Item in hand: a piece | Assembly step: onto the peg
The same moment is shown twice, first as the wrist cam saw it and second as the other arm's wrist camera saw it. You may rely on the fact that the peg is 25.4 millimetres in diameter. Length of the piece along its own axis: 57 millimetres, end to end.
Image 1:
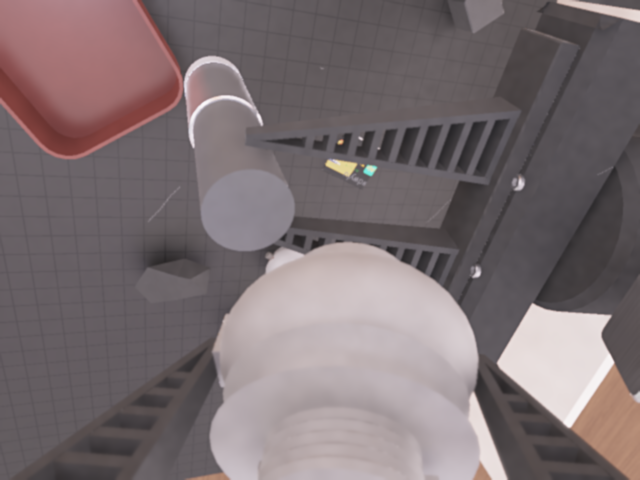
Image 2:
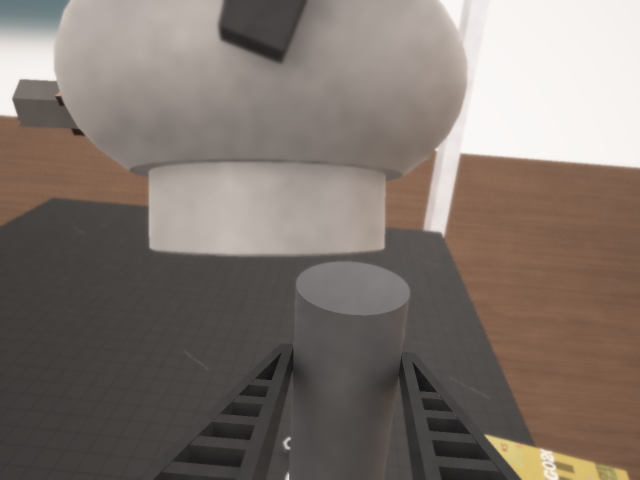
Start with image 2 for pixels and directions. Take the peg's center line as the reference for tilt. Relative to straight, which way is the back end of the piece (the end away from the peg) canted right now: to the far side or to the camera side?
Far side

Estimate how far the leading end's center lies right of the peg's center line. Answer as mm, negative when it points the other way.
-16

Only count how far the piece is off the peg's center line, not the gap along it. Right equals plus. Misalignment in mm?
-16 mm

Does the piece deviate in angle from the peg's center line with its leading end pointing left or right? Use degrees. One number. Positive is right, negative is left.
3

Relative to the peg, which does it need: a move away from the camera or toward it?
away

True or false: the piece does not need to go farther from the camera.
False

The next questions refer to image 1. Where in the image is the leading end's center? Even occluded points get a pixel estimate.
[349, 295]

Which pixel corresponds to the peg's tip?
[249, 212]

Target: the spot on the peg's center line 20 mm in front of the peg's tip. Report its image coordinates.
[260, 253]

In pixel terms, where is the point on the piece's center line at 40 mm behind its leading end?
[343, 426]

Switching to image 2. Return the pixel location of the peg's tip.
[352, 285]

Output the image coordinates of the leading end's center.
[270, 247]

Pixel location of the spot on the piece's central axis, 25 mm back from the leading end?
[270, 85]

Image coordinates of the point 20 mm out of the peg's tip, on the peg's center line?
[360, 199]

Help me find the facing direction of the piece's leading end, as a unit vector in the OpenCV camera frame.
[-0.01, 1.00, 0.04]

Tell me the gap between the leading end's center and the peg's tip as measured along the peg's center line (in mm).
19 mm

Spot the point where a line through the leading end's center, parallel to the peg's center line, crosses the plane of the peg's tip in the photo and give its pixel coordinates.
[268, 349]

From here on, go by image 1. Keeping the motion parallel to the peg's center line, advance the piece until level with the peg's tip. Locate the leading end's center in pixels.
[329, 256]
